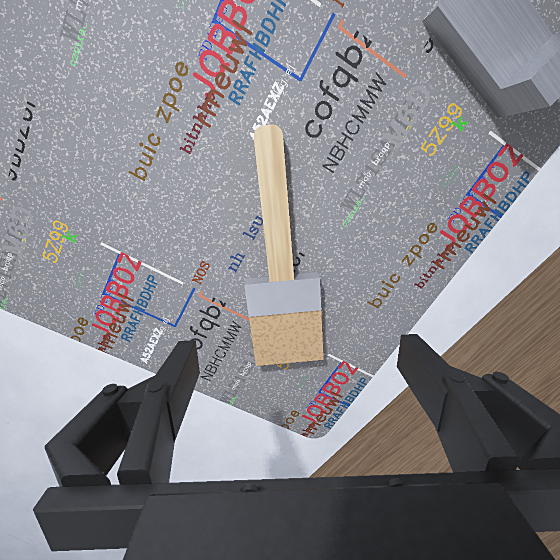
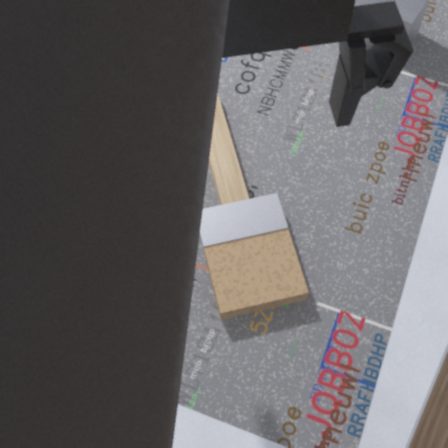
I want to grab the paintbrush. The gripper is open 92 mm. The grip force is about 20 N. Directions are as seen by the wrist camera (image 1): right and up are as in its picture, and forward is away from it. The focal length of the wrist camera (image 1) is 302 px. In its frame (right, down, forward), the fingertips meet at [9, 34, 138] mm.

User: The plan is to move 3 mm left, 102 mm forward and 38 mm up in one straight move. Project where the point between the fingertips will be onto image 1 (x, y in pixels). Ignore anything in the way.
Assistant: [287, 275]

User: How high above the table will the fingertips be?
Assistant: -9 mm

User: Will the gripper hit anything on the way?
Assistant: Yes.
